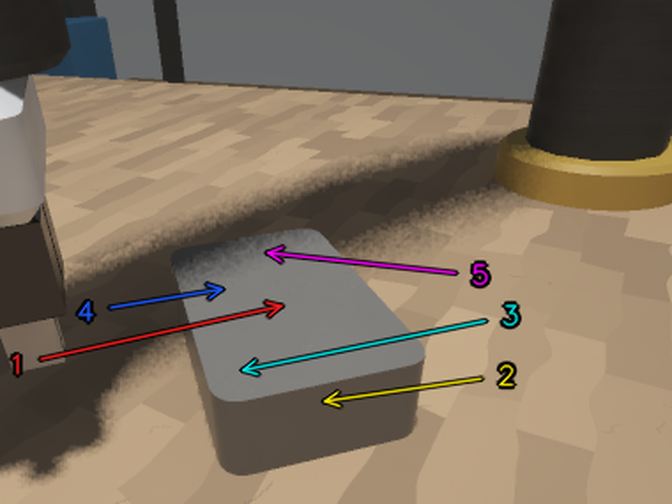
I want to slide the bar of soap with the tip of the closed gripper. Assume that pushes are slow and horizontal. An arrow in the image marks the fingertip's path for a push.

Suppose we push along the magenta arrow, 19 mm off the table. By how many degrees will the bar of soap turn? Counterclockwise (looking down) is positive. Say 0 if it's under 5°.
27

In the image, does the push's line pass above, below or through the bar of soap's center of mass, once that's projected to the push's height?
Above it

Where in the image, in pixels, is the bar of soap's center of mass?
(277, 328)

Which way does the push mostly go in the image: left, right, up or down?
left
